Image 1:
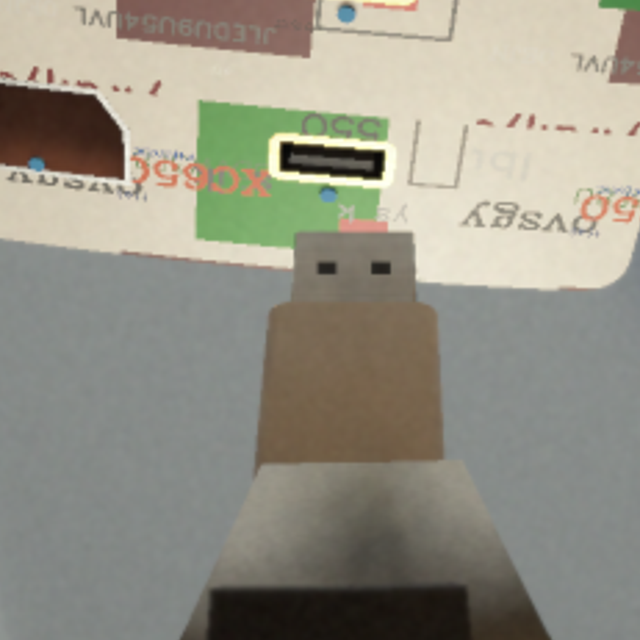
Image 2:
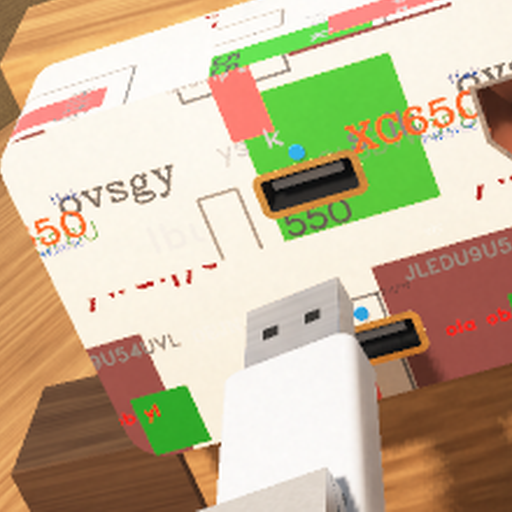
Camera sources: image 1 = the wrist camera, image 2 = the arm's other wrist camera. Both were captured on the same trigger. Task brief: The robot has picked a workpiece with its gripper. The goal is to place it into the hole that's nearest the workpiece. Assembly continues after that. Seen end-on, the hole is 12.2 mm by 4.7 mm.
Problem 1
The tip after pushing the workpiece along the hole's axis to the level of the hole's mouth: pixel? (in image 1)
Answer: [359, 131]

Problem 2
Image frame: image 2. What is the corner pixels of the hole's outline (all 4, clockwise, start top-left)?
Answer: [259, 182], [349, 155], [360, 186], [271, 213]

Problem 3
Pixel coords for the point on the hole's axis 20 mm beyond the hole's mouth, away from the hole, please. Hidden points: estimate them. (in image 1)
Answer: [324, 284]

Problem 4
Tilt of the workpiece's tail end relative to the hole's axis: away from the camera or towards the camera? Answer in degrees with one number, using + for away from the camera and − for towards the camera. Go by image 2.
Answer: 3

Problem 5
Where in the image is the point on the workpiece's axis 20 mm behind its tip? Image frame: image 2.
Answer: [299, 428]

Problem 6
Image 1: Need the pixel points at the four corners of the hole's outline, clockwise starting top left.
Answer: [279, 140], [387, 149], [383, 180], [277, 171]

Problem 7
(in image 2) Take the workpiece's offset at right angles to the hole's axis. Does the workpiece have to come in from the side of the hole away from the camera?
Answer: Yes

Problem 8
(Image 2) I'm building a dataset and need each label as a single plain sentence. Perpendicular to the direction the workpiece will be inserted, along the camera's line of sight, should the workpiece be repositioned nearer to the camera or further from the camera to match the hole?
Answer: It should be repositioned nearer to the camera.

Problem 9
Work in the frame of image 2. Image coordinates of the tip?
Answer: [299, 307]

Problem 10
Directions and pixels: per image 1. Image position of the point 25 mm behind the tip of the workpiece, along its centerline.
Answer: [351, 429]

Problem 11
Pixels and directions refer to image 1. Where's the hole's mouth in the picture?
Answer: [331, 160]

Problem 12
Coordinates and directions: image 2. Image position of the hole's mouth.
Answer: [310, 184]

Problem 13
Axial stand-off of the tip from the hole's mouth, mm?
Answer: 19 mm

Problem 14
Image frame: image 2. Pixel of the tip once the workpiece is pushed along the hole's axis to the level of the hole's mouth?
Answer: [302, 220]

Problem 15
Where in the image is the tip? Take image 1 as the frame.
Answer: [355, 246]

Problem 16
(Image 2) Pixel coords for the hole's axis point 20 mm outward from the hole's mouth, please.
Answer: [308, 273]

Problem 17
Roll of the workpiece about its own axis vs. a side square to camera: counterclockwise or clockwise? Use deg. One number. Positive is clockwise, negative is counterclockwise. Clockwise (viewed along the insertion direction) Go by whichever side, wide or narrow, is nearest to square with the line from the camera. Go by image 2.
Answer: -26

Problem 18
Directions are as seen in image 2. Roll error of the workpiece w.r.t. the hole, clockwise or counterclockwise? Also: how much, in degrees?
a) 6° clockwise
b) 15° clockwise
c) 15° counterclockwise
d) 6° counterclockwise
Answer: d

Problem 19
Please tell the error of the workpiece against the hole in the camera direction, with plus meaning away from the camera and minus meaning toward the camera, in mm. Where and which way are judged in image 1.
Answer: -5 mm

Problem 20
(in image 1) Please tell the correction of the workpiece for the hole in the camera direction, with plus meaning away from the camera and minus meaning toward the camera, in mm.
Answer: +5 mm
